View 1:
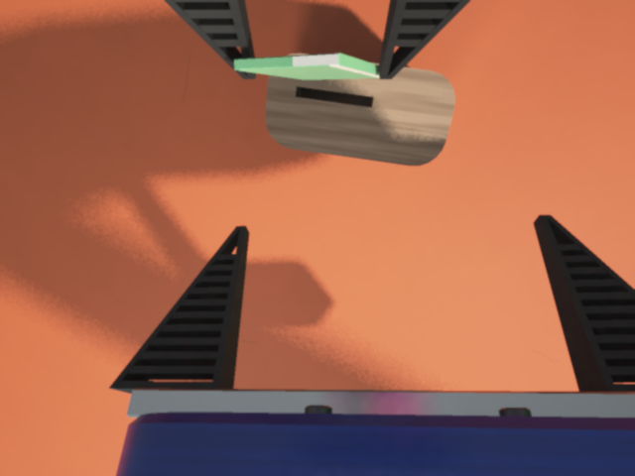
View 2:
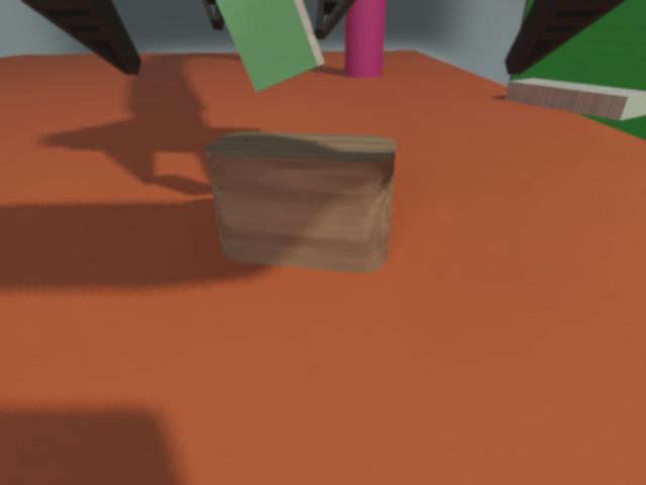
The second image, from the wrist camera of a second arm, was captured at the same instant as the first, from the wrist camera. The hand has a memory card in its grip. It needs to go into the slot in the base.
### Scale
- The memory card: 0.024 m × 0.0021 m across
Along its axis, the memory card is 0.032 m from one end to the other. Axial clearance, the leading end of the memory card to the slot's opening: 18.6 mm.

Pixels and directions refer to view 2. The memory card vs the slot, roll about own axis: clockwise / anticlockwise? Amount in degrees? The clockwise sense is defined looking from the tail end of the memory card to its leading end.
7° anticlockwise

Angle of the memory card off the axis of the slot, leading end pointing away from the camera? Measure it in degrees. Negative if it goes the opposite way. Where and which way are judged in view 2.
-5

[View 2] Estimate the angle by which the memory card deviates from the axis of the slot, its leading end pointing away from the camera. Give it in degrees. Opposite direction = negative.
-5

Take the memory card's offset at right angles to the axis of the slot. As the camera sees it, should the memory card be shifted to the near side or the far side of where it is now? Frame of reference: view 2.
the near side

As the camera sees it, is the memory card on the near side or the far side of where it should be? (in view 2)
the far side

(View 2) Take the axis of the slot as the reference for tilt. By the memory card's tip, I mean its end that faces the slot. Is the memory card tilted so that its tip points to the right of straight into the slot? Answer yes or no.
yes

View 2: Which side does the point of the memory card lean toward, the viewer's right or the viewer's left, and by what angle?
The viewer's right, 20°

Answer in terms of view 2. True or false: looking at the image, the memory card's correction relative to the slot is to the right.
False
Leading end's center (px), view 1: [344, 74]
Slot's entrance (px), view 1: [334, 97]
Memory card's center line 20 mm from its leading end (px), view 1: [310, 67]
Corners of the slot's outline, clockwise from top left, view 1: [296, 86], [373, 97], [371, 107], [295, 96]
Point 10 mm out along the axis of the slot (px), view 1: [332, 97]
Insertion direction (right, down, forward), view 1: [0.09, -0.36, 0.93]
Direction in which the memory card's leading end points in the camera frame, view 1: [0.44, -0.30, 0.85]
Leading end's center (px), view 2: [290, 78]
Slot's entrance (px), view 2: [280, 140]
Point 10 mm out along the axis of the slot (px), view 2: [278, 109]
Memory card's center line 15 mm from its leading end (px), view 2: [270, 29]
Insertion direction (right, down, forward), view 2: [0.01, 0.87, 0.49]
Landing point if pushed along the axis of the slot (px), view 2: [293, 136]
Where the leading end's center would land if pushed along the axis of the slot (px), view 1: [345, 77]

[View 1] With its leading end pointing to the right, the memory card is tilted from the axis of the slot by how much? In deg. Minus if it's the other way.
21

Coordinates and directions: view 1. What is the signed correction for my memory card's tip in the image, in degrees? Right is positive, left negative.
-21°
